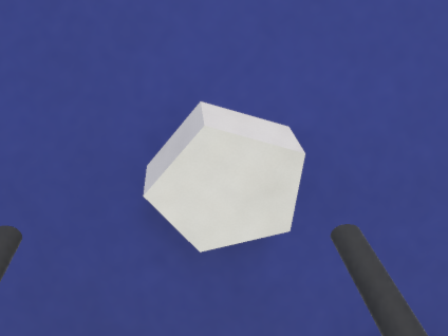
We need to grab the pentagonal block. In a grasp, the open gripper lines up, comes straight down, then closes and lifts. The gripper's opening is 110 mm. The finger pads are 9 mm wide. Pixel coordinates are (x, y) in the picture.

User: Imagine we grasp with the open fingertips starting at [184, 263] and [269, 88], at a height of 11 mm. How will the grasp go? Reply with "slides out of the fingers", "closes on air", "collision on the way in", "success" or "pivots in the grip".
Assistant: success
